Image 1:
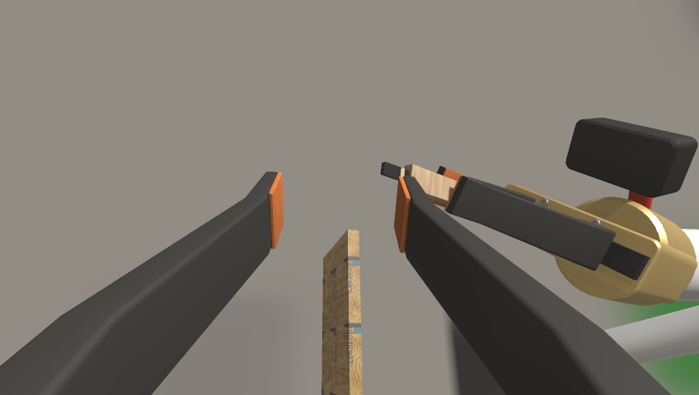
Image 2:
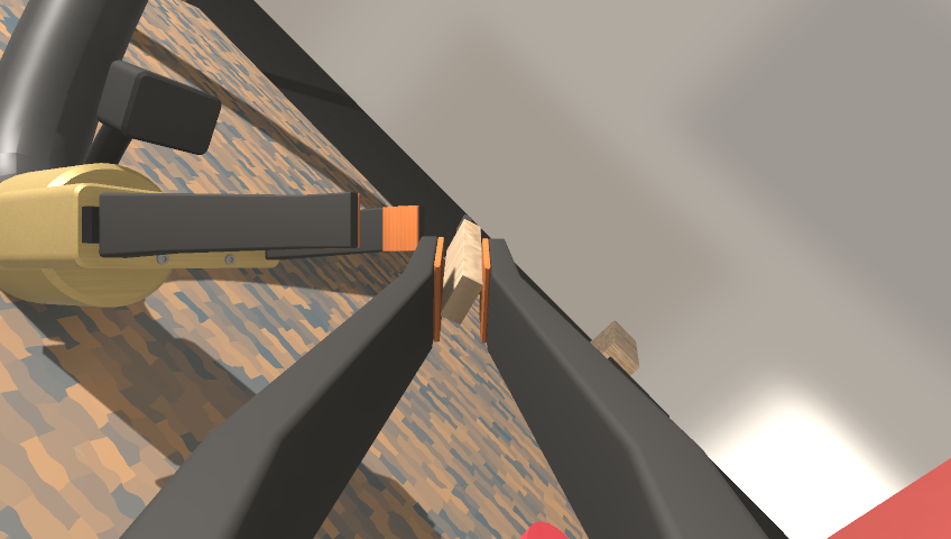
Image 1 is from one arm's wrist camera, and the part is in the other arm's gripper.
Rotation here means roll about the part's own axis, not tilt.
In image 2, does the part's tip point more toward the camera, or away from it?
away

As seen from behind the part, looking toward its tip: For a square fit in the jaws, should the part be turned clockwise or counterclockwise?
counterclockwise
